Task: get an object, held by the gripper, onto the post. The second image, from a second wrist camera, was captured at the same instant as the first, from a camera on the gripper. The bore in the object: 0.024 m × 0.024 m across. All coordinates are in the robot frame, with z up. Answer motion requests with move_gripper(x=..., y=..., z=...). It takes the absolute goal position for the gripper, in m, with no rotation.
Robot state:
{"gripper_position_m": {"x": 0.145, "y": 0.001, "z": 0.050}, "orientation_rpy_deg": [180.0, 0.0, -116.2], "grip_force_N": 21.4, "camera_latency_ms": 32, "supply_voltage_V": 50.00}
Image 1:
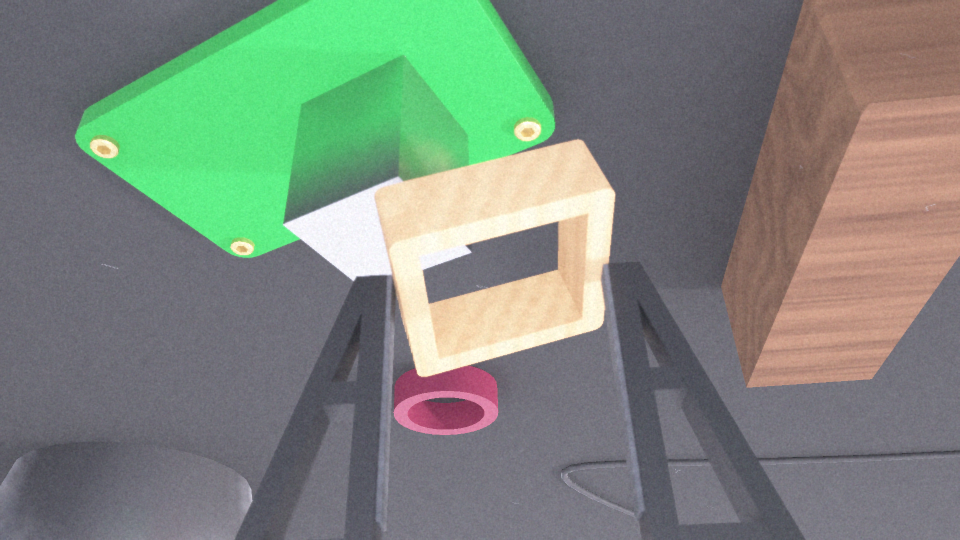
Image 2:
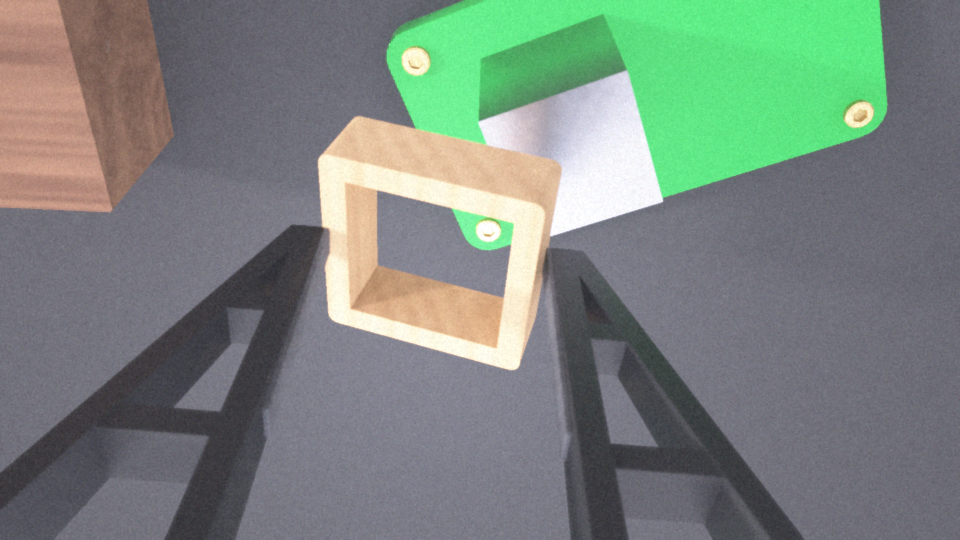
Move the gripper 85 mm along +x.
move_gripper(x=0.230, y=0.001, z=0.050)

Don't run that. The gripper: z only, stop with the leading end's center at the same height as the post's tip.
move_gripper(x=0.145, y=0.001, z=0.042)
